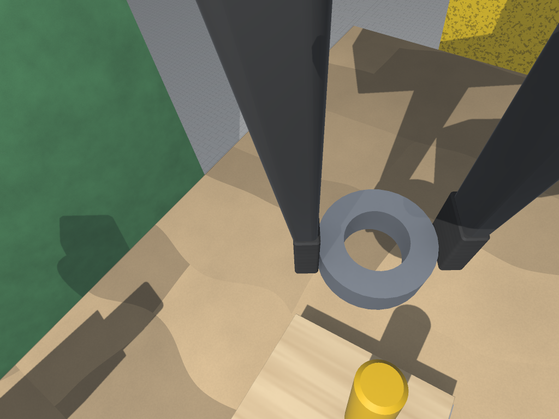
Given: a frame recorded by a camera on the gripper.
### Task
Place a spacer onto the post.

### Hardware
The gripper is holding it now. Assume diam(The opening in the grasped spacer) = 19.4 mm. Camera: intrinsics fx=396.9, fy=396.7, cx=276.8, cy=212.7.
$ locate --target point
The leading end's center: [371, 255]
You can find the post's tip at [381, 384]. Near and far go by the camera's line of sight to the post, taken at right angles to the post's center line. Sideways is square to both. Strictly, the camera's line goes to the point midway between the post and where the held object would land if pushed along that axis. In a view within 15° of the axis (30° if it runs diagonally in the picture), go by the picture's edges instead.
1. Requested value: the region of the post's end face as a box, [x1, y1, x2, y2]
[360, 362, 403, 406]
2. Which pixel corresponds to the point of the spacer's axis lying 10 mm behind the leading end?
[375, 243]
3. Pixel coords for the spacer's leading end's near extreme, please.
[354, 305]
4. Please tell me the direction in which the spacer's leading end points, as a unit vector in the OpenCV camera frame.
[0.07, 0.47, 0.88]
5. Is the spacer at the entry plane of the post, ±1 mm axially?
no
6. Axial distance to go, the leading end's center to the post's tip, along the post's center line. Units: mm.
17.8 mm
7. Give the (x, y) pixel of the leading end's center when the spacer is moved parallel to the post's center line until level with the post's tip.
[364, 284]
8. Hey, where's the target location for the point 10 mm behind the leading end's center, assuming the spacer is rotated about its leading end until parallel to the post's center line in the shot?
[375, 237]
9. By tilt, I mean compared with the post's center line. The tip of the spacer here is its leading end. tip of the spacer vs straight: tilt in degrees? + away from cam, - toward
+12°
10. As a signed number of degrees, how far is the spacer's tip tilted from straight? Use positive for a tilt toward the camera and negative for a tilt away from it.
-12°
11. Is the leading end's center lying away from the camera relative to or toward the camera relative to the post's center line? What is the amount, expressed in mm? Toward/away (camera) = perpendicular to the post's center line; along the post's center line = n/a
away, 31.5 mm
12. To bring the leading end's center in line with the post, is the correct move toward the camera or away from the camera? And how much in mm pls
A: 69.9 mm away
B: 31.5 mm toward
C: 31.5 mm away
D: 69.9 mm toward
B
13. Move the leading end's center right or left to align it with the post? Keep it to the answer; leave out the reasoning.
right
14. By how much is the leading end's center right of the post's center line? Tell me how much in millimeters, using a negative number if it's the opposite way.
-13.8
